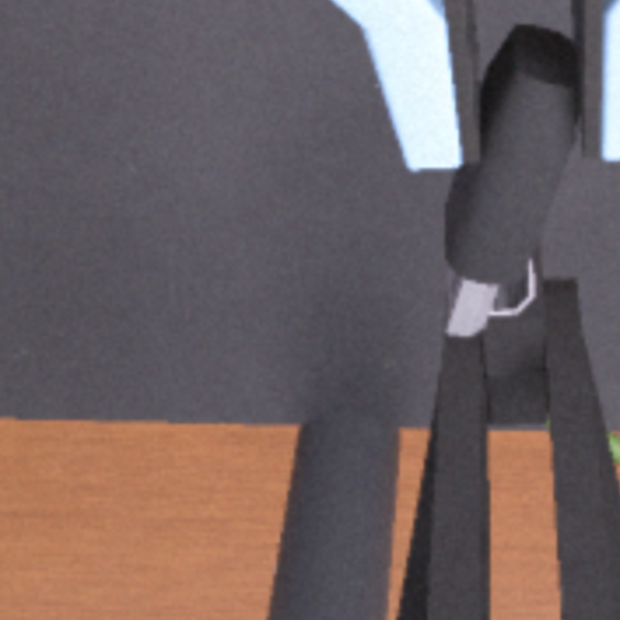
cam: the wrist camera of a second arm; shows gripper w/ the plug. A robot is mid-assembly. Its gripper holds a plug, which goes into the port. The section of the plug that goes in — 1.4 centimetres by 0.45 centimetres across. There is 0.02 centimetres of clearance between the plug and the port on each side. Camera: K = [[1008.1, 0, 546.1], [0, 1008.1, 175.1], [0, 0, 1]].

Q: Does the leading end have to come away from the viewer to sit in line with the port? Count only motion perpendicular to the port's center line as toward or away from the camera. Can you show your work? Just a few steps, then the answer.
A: Leading end at (464, 296), port at (509, 266)
Gap along the axis ≈ 4.5 mm
Pushed straight in, it lands at (467, 319)
Its miss has a component of 47.9 px toward the viewer
Scale that way ≈ 6.15 px/mm
Offset = 47.9 / 6.15 = 7.8 mm
Answer: yes
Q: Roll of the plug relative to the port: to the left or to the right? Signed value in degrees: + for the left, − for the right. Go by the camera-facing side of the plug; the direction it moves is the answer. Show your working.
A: Across its leading end, its midline runs from (446, 293) to (482, 299)
Matched to the port, that would run from (446, 293) to (482, 299)
So it's rolled about 0°
Answer: 0
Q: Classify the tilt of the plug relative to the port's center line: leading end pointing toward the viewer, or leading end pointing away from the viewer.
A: toward
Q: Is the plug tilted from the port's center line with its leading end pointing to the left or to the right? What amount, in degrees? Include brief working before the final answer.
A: Leading end at (464, 296)
30 mm back along its center line: (534, 87)
If it were straight, that would be at (440, 105)
The difference has a component of 96.4 px to the right
At about 9.84 px/mm, that's 96.4 / 9.84 = 9.8 mm
Its rear end leans asin(9.8 / 30) = 19° that way, so its leading end points to the left
Answer: left, 19°
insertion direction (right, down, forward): [0.02, 0.72, 0.70]
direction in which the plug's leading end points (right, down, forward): [-0.29, 0.79, 0.54]
